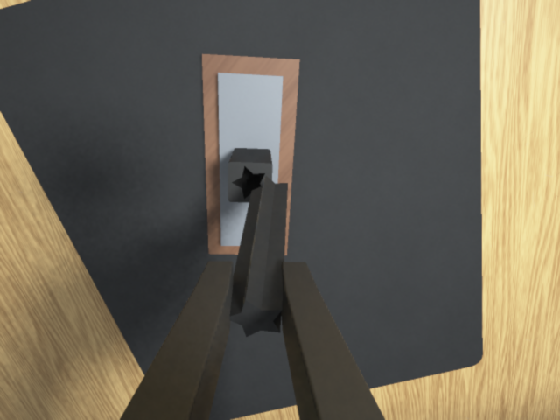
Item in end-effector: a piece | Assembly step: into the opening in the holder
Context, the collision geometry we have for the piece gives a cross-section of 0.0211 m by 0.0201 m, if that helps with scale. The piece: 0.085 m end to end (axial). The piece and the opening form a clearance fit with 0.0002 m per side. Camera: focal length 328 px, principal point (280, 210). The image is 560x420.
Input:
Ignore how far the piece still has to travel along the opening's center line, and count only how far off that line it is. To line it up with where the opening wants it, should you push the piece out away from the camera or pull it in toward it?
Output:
Push out
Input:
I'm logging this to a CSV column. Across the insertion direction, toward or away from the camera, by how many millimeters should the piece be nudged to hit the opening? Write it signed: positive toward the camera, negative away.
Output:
-1.5
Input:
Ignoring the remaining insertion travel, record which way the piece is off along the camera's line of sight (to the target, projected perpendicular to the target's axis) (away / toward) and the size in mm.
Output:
Toward, 1.5 mm
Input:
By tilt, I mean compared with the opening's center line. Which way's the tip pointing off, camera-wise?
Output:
Toward the camera.
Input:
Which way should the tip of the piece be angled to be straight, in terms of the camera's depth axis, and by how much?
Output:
Away from the camera, 14°
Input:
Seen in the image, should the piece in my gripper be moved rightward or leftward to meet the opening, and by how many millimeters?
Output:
Leftward, 12.6 mm
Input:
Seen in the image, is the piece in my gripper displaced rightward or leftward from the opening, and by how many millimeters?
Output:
Rightward, 12.6 mm
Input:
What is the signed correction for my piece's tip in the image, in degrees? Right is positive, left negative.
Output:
-5°
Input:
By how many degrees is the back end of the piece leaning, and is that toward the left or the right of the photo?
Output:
5°, toward the left.
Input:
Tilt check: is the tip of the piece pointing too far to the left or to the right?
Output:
right
